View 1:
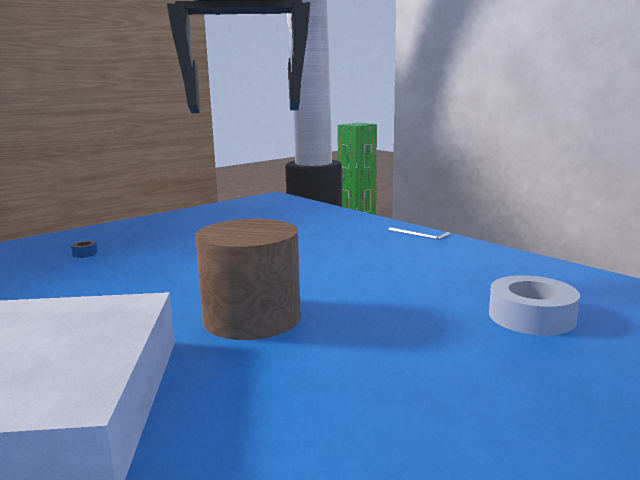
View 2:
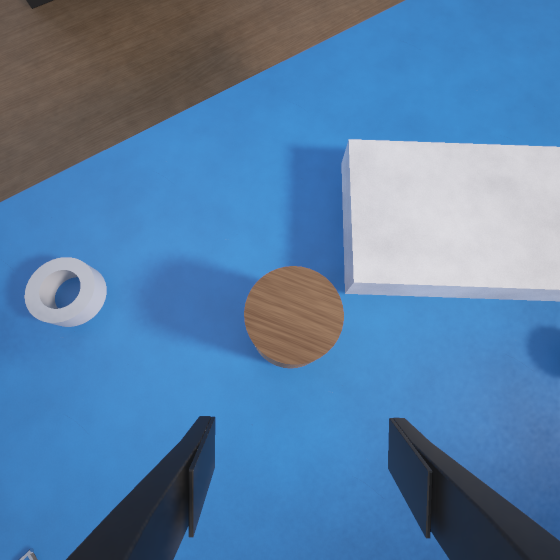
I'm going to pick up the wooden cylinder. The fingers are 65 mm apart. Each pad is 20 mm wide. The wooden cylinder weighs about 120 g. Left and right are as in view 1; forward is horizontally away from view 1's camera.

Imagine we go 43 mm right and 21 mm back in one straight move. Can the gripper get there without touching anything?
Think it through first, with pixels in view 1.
Path of the gripper's tip: [244, 108] to [304, 108]
Height above the table: 134 mm to 134 mm
Nothing is in the way.
Answer: Yes
